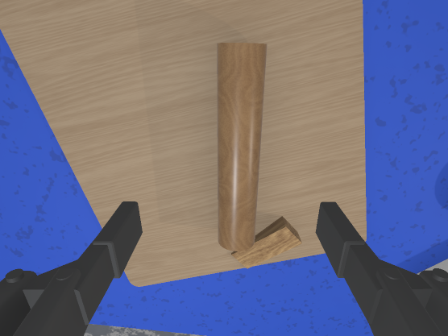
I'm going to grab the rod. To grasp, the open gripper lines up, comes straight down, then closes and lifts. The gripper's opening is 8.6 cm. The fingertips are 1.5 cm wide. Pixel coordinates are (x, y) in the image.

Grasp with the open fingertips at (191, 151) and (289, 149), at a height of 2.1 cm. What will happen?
It's held firmly, and lifts cleanly.
